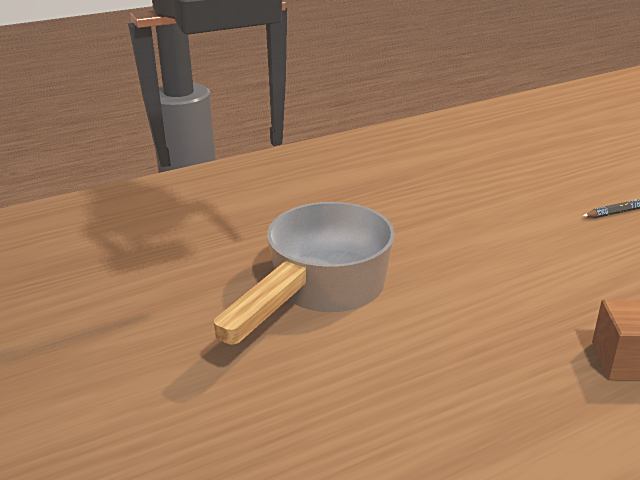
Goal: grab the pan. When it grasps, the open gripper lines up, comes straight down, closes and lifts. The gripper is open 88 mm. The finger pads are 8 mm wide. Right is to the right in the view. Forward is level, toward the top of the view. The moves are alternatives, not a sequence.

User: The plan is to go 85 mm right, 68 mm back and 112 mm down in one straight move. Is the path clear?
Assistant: No

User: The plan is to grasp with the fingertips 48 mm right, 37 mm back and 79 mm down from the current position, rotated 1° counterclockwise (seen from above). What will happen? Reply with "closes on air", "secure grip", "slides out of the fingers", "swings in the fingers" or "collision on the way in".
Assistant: closes on air

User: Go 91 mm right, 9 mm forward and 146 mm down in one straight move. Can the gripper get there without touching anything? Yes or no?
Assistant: No
